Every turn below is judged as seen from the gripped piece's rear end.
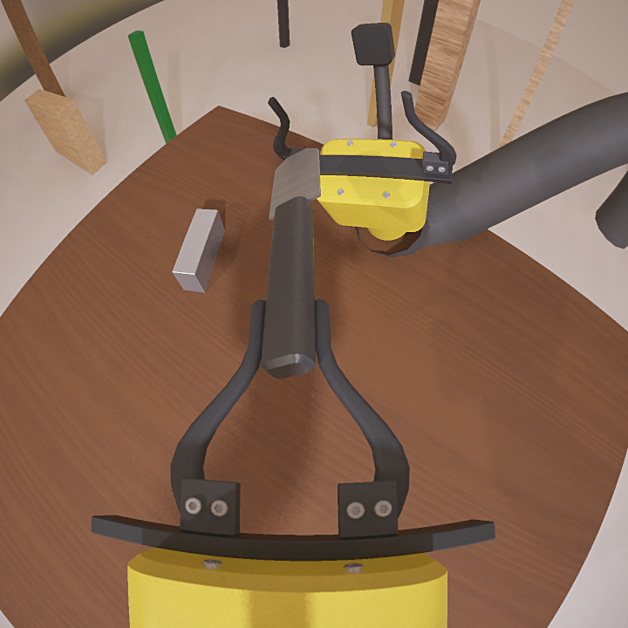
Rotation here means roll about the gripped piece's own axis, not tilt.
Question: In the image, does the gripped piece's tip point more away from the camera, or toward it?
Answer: away

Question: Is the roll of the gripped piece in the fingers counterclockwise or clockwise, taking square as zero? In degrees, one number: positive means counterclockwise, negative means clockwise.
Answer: 30

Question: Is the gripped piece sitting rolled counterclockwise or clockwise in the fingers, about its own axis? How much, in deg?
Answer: 30 degrees counterclockwise
